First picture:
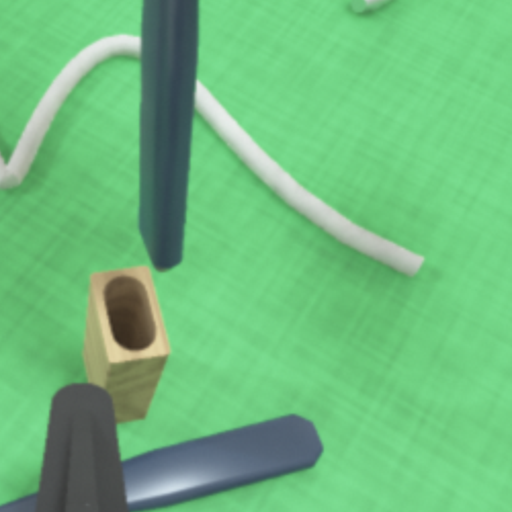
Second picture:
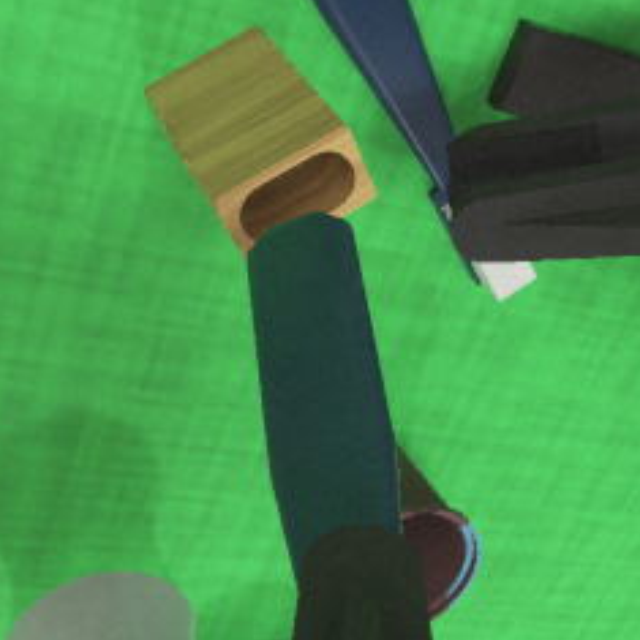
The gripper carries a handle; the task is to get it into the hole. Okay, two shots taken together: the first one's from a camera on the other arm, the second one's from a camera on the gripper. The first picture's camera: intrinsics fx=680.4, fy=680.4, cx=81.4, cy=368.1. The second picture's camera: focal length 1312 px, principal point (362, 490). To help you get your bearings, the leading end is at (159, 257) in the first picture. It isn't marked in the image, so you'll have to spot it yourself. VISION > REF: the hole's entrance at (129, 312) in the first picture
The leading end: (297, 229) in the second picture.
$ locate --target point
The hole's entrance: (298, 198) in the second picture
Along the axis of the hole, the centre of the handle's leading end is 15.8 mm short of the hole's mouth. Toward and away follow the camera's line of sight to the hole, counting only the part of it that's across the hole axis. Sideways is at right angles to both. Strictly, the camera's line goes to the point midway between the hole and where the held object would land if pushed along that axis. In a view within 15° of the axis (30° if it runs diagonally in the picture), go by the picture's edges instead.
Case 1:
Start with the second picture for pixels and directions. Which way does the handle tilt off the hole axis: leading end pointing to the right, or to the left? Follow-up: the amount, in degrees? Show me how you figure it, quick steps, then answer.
Leading end at (297, 229)
50 mm back along its center line: (337, 492)
If it were straight, that would be at (441, 430)
The difference has a component of 120.8 px to the left
At about 8.65 px/mm, that's 120.8 / 8.65 = 14.0 mm
Its back end leans asin(14.0 / 50) = 16° that way, so its leading end points to the right
Answer: 16° right
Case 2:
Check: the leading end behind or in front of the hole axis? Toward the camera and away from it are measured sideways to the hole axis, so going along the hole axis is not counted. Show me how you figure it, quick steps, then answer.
The second picture: leading end at (297, 229), hole at (298, 198)
The first picture: leading end at (159, 257), hole at (129, 312)
Let g be the gap along the axis, d the offset away from the second picture's camera, and s the offset to the right in the second picture
s ≈ -2.9 mm
In the second picture it looks 3.4 mm out along the axis: 0.54 g + 0.84 d + 0.01 s = 3.4
In the first picture it looks 12.5 mm out along the axis: 0.48 g - 0.46 d - 0.75 s = 12.5
Solving: g = 15.7 mm, d = -6.0 mm
Answer: In front
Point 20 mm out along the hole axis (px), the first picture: (139, 264)
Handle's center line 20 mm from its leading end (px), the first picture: (163, 175)
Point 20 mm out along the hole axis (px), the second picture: (344, 260)
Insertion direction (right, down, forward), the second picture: [-0.37, -0.60, 0.71]
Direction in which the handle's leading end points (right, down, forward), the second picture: [-0.13, -0.74, 0.66]
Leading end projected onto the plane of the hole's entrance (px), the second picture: (262, 181)
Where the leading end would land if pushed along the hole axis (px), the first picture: (149, 294)
